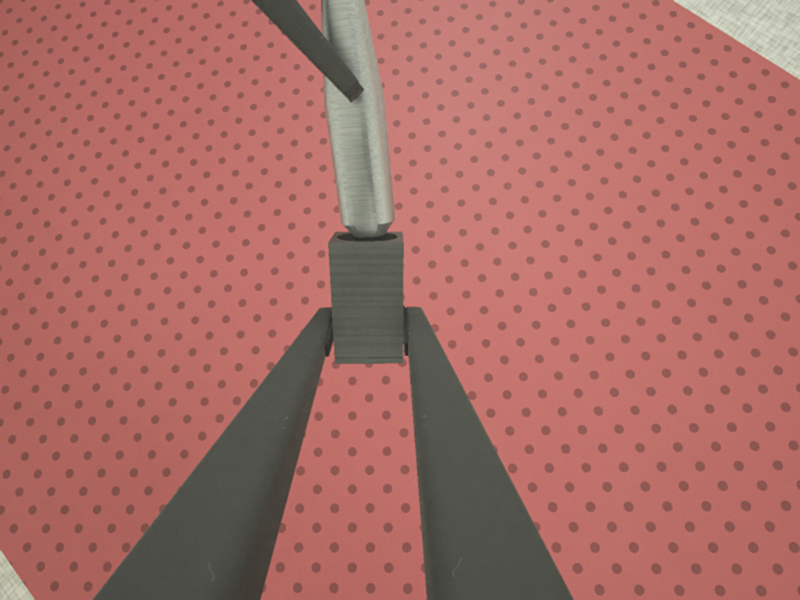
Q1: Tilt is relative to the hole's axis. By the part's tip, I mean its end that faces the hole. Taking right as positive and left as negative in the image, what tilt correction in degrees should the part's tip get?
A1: -5°
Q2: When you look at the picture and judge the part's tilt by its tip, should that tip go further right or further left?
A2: The tip should go further left.
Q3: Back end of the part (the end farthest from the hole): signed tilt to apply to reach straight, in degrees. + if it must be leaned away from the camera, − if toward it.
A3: 3°
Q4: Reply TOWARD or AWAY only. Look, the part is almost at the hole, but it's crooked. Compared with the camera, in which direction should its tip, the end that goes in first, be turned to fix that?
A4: TOWARD
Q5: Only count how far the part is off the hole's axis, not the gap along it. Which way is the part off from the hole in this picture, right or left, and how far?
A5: Right, 0.7 mm
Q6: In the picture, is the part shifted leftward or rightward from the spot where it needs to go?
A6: It's shifted rightward.
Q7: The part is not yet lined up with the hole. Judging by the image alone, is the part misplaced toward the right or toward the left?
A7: Toward the right
